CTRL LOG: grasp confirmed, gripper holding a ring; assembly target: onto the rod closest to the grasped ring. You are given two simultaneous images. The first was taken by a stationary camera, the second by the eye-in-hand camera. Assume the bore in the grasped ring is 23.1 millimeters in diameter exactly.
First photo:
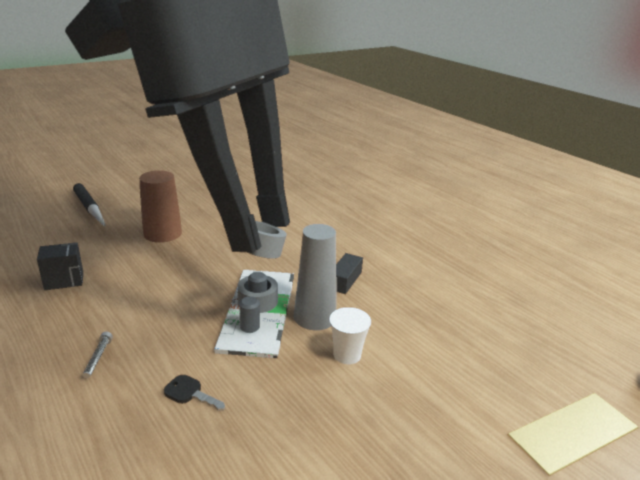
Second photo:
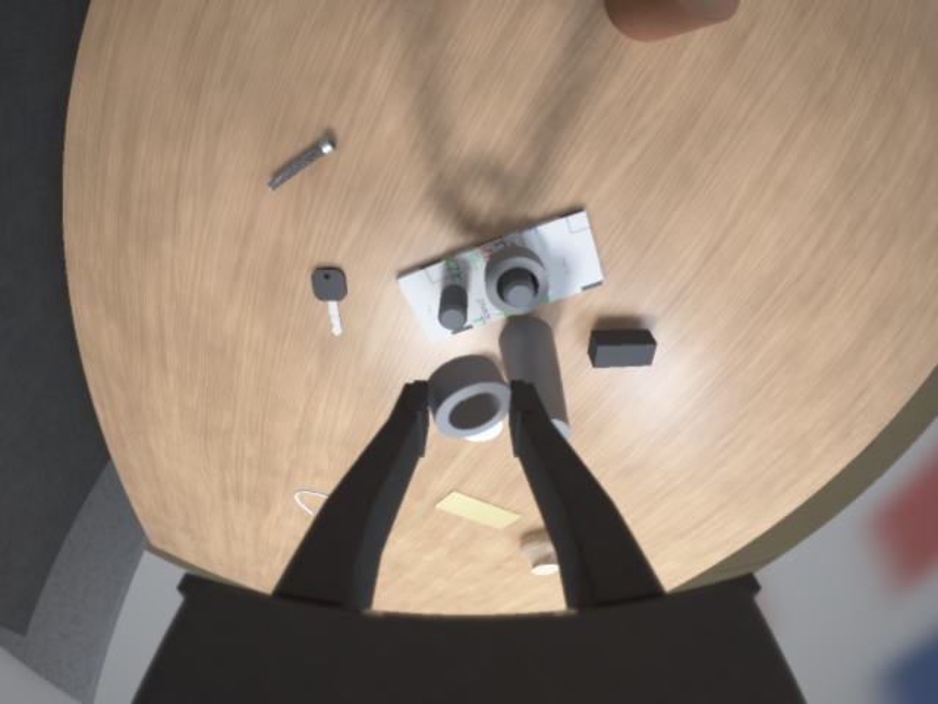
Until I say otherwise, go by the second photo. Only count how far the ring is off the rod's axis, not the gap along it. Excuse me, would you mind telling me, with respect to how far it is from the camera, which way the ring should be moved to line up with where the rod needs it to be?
Nearer the camera
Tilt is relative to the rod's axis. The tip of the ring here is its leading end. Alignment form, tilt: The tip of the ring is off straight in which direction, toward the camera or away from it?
The tip is off straight by 6° toward the camera.
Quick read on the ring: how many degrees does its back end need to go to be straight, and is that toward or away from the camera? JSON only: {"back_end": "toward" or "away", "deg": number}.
{"back_end": "toward", "deg": 6}
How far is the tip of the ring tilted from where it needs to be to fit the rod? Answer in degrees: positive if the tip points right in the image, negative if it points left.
-19°
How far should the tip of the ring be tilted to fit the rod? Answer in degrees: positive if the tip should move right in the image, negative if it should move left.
+19°
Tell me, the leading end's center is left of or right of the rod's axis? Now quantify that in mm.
6 mm right
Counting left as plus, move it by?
6 mm
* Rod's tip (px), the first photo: (249, 300)
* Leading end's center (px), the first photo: (258, 249)
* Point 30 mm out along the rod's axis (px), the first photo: (248, 268)
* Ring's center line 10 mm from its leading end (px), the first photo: (261, 237)
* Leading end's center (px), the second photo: (462, 383)
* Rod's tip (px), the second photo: (452, 319)
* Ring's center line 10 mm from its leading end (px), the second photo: (469, 400)
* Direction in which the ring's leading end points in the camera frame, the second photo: [-0.33, -0.65, 0.69]
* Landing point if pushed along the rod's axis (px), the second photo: (463, 327)
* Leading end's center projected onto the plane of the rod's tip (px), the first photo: (258, 299)
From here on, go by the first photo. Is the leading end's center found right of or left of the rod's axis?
Right
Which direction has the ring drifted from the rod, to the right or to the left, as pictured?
It has drifted to the right.
